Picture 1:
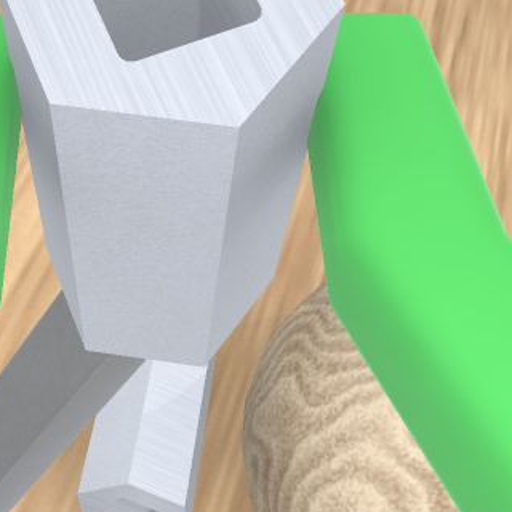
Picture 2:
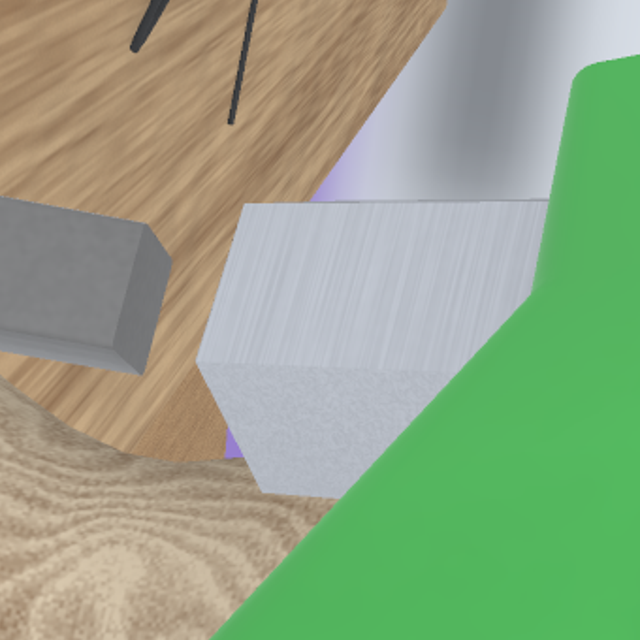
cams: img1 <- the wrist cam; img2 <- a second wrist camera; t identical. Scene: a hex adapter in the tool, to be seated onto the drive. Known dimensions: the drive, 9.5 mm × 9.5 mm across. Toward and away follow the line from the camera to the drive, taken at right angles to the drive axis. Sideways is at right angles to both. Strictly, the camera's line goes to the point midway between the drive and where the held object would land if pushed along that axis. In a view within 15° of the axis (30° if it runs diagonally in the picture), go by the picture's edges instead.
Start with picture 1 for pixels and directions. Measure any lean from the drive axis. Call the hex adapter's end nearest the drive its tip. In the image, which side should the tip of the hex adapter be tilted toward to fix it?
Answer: Left

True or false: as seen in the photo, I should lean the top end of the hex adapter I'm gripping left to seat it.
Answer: False

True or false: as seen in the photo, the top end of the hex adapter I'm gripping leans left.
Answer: True

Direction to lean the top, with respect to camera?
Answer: Away from the camera.

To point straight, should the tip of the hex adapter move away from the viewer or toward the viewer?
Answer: toward

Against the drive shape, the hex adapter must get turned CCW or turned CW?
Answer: CCW

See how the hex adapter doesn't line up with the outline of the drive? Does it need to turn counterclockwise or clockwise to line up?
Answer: counterclockwise

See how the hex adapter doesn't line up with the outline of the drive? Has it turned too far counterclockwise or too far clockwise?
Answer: clockwise

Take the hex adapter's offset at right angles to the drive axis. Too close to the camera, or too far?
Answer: Too close.
